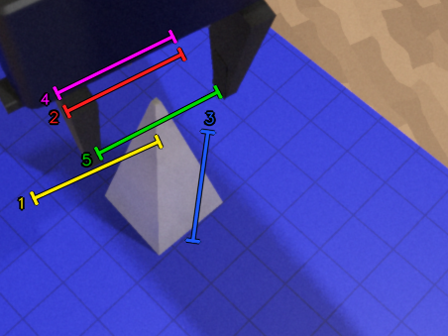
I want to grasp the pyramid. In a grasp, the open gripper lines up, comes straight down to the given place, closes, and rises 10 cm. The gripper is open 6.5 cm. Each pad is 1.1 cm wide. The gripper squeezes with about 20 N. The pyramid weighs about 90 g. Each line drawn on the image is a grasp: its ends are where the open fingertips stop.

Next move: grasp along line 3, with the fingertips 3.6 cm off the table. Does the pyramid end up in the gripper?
No.
